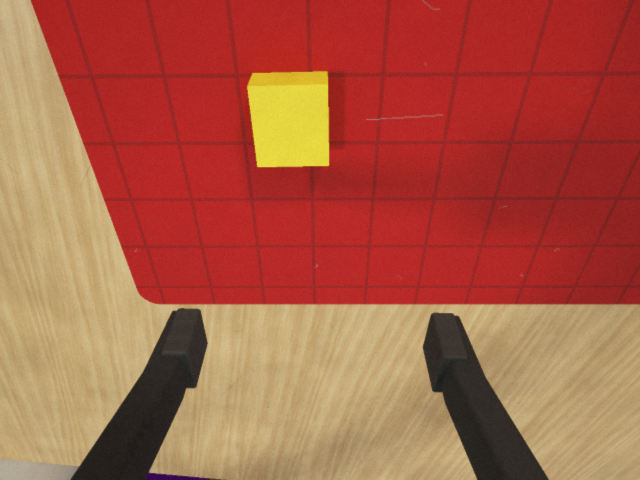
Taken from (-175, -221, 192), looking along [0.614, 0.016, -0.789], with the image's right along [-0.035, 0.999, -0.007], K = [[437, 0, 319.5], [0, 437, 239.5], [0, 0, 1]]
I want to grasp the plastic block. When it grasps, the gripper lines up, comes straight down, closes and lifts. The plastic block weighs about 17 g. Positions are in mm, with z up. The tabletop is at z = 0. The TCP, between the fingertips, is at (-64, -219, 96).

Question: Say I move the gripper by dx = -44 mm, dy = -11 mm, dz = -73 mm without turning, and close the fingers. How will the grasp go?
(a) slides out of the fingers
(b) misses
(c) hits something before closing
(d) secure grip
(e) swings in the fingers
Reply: b

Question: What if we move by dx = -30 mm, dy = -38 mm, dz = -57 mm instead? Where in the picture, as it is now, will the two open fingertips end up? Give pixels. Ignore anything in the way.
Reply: (129, 160) and (317, 164)

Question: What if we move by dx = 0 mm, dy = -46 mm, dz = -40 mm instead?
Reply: (110, 245) and (292, 248)

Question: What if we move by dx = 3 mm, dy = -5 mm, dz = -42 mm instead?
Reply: (214, 252) and (393, 255)

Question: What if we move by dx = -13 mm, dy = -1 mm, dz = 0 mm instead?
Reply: (195, 299) and (428, 303)
